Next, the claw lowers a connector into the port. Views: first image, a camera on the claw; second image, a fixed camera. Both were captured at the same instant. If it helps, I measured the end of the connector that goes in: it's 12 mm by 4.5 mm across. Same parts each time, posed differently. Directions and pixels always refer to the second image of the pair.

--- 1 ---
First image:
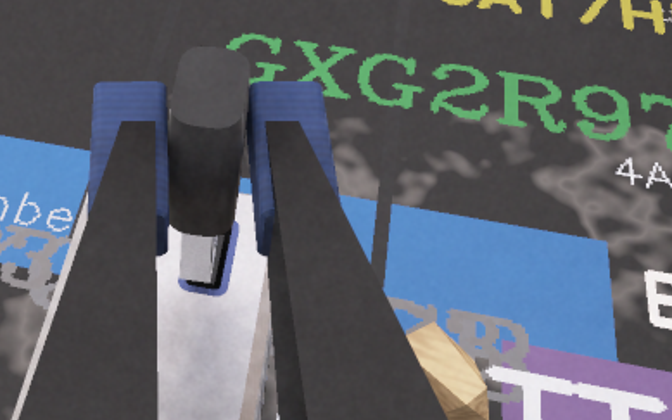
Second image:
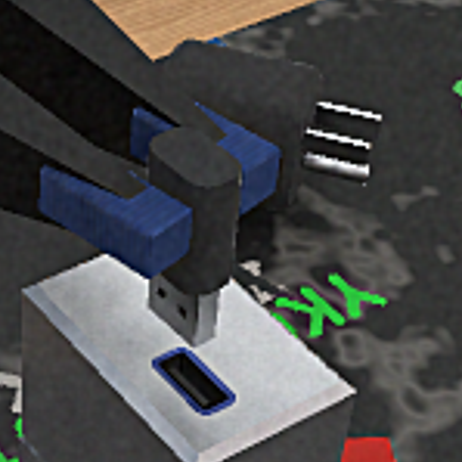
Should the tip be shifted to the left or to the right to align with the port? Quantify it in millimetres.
Right, 3 mm
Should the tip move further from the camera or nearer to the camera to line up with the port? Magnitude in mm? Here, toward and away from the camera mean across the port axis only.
Nearer, 5 mm
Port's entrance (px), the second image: [193, 380]
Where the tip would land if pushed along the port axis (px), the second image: [177, 359]

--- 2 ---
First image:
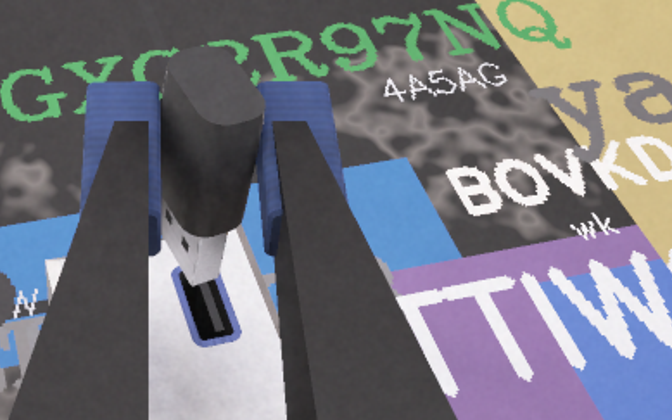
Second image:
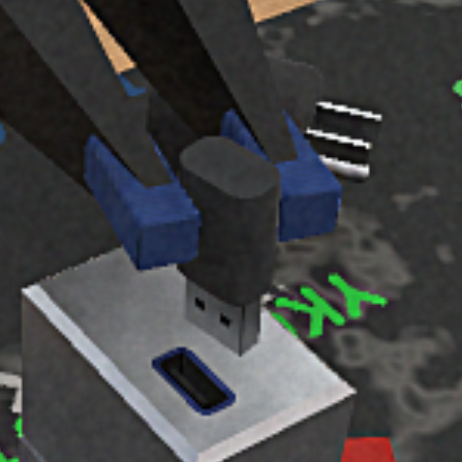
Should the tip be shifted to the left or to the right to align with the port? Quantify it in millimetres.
Left, 3 mm
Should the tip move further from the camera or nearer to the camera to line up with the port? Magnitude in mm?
Nearer, 1 mm
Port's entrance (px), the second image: [193, 380]
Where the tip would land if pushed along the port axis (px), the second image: [214, 380]
